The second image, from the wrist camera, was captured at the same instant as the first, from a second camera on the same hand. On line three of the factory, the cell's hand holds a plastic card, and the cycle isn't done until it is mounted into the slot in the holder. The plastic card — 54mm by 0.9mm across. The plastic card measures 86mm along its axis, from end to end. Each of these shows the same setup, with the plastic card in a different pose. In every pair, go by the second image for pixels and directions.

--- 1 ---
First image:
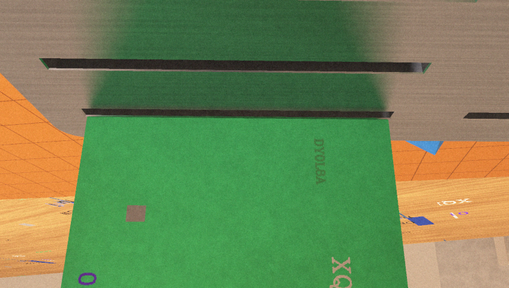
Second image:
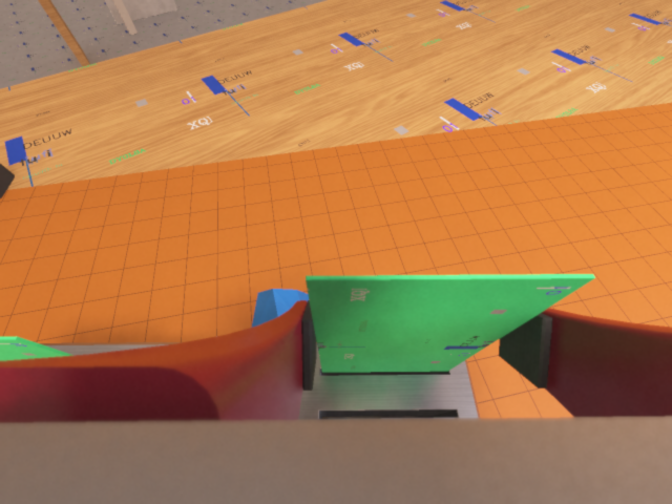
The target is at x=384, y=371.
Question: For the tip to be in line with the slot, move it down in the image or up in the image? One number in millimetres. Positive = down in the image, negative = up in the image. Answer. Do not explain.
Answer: 0.0
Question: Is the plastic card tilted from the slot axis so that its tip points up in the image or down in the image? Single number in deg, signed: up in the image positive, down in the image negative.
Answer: 0

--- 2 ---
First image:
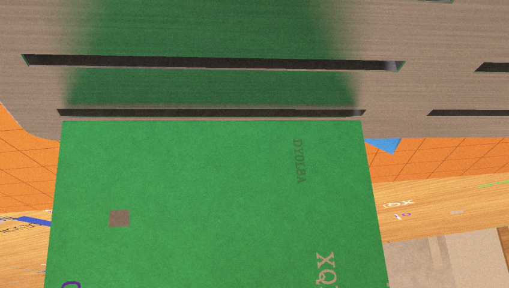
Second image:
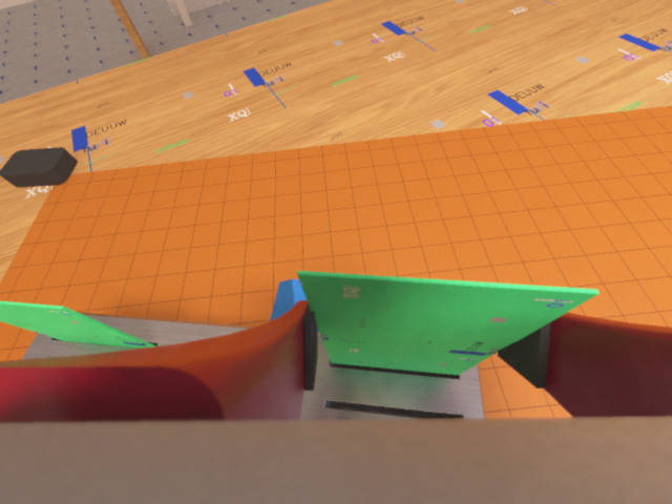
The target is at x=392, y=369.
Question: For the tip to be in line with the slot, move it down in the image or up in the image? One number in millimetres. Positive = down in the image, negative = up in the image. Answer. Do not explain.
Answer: +0.3
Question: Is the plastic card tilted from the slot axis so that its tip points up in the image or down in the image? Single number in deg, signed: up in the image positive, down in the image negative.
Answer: 0

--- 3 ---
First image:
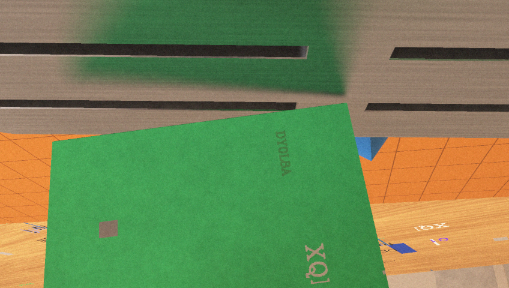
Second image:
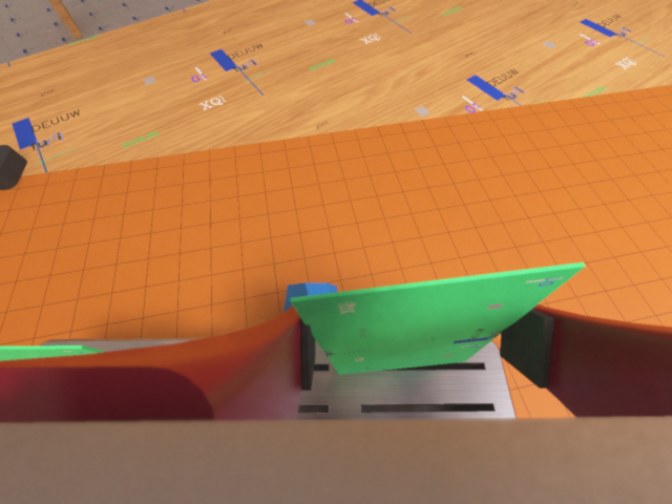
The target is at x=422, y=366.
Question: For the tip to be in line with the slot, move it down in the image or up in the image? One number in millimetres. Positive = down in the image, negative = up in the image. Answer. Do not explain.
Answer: -0.8
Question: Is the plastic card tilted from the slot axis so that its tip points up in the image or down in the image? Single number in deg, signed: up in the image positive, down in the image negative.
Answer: -3

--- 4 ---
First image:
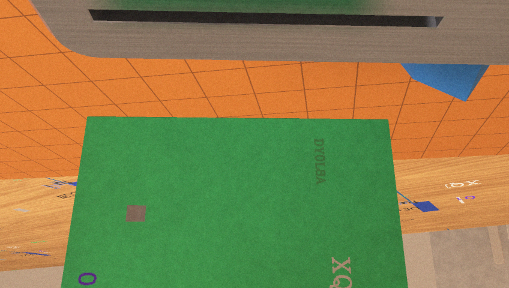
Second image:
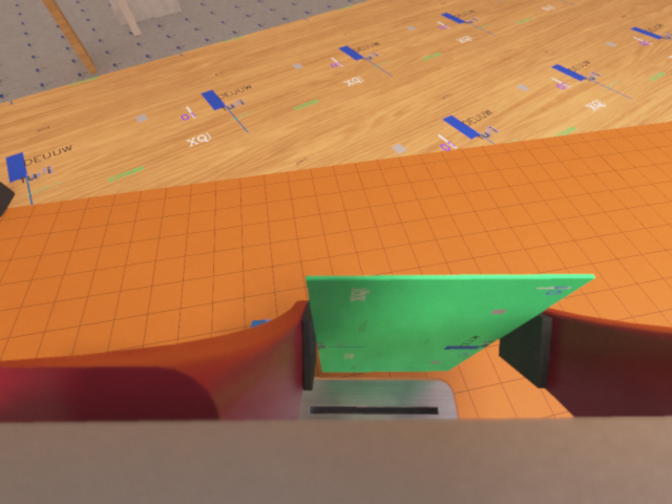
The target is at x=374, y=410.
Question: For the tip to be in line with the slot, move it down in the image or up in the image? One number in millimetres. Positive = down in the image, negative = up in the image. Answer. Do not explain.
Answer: +14.2
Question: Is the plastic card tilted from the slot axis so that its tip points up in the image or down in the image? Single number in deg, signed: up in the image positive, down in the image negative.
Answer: 0

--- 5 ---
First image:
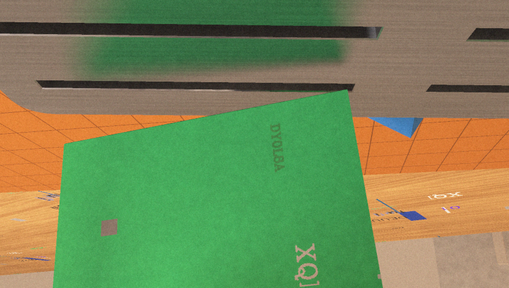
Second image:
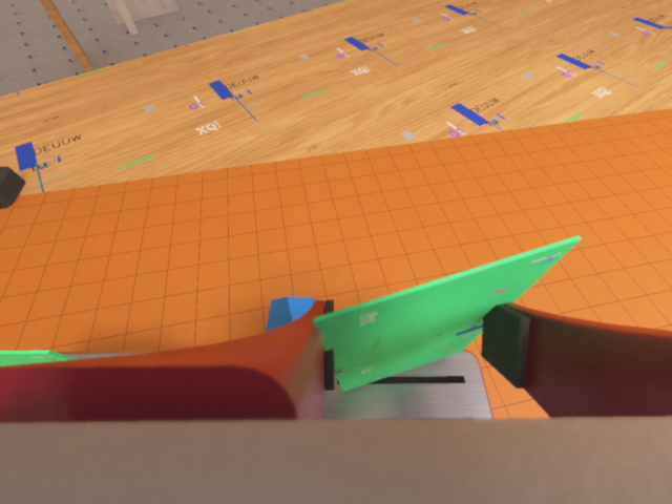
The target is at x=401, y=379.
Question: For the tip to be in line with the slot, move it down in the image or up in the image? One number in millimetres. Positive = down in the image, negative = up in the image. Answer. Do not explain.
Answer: +2.9
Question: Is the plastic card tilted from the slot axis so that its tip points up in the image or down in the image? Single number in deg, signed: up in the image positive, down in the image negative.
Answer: 0

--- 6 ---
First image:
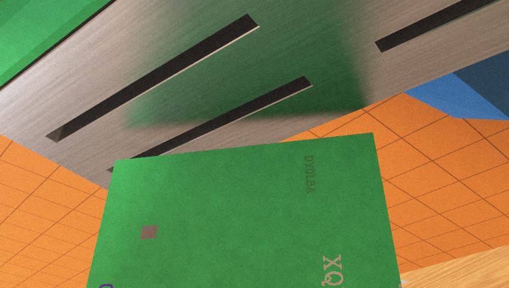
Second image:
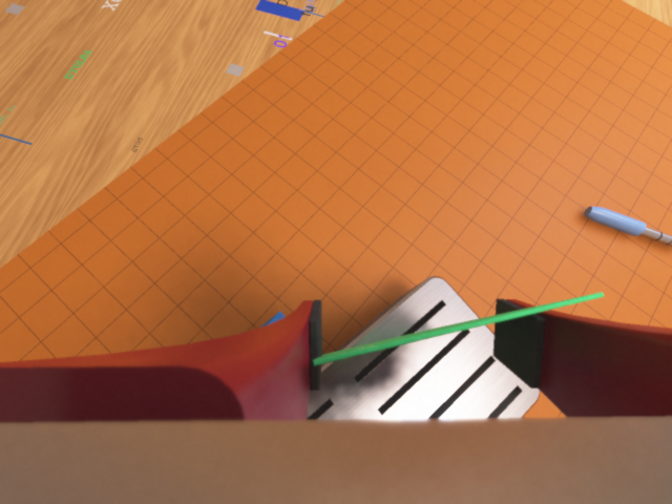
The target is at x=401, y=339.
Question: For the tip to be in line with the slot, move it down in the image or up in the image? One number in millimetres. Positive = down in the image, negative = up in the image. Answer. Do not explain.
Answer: -0.8
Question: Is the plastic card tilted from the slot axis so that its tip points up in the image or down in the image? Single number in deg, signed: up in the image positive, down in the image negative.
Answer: 0
